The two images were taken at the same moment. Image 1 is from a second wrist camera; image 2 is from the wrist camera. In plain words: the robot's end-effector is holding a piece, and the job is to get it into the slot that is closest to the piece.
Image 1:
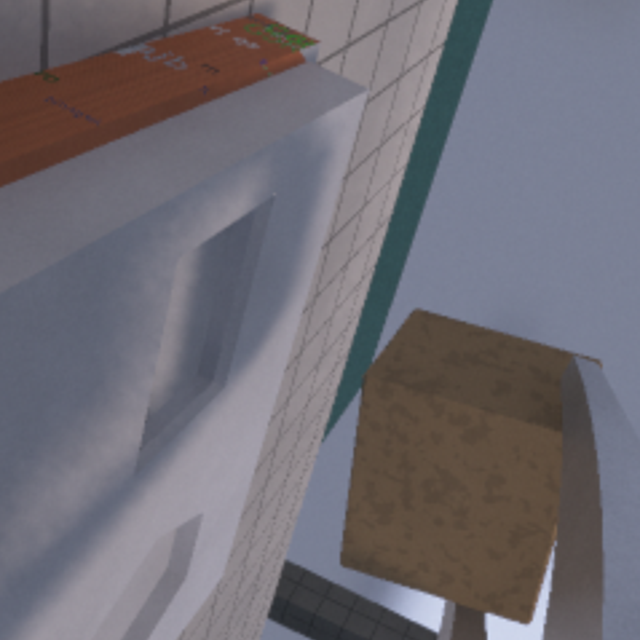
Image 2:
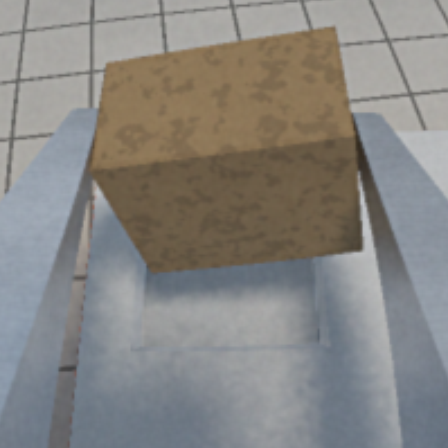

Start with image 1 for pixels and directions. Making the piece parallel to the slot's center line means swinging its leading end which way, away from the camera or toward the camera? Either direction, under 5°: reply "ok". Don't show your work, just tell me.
Toward
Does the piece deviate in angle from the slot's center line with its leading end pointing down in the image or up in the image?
Down
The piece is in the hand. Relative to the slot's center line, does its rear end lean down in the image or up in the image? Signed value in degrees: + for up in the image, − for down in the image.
8.4
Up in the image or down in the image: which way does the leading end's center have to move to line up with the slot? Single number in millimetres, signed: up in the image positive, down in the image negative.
3.1
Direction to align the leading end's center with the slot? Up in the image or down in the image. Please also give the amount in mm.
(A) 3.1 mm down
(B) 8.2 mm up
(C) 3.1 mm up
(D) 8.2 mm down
C
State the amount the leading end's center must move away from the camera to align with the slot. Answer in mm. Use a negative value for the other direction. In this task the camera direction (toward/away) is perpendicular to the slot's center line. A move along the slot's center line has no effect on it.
-5.1
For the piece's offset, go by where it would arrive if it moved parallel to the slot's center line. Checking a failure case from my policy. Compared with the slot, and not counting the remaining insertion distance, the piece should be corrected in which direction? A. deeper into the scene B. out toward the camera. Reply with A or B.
B
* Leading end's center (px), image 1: x=375, y=434
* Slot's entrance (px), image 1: x=205, y=334
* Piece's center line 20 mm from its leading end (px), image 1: x=477, y=465
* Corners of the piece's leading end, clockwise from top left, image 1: x=411, y=311, x=385, y=480, x=339, y=559, x=363, y=375
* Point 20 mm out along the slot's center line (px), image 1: x=303, y=380
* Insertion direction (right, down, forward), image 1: [-0.90, -0.43, 0.02]
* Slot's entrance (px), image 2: x=229, y=294
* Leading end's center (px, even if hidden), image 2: x=255, y=212
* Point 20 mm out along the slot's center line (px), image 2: x=228, y=256
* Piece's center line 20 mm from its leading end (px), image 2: x=236, y=155
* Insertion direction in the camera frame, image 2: [0.08, 0.65, 0.76]
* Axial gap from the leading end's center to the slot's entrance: 35.8 mm
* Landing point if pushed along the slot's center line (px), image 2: x=252, y=288
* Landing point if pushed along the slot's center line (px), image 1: x=205, y=353
